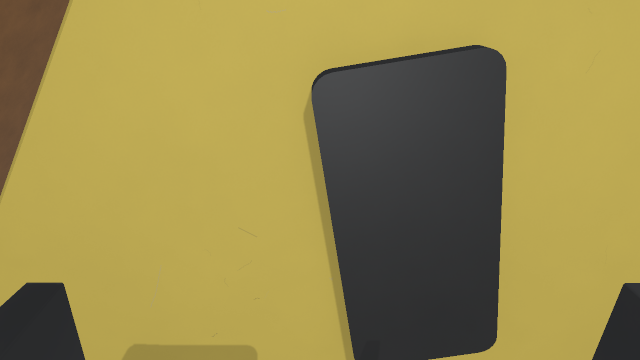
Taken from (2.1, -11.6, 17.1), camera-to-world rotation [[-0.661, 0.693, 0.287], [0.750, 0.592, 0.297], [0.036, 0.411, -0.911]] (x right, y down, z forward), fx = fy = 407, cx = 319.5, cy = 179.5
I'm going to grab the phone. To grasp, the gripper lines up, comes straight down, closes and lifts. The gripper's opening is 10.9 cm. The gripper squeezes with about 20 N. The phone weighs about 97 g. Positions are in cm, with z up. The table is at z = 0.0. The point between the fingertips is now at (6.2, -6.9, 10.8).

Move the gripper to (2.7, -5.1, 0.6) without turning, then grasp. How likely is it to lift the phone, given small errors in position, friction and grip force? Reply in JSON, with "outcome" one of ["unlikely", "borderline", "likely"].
{"outcome": "likely"}
